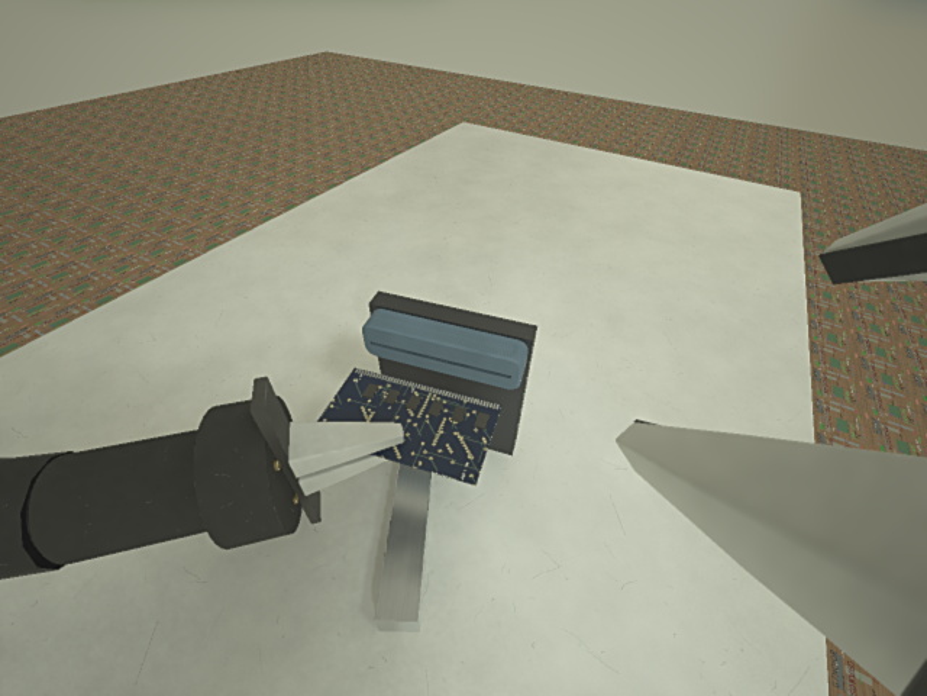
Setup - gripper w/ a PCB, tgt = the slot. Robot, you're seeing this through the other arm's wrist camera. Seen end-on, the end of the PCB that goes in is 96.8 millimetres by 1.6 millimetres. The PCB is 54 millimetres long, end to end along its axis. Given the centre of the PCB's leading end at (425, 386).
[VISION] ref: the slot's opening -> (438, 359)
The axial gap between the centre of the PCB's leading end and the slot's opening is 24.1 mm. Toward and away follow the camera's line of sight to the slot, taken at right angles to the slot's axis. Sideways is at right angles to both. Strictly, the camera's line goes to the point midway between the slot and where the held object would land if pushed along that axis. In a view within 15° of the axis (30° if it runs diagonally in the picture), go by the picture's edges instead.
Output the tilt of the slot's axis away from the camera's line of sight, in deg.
50°

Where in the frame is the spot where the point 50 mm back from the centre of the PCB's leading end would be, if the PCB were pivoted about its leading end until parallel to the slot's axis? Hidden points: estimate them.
(391, 453)

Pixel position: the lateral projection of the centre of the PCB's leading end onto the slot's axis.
(424, 386)

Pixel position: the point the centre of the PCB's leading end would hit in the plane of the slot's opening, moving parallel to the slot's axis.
(439, 359)
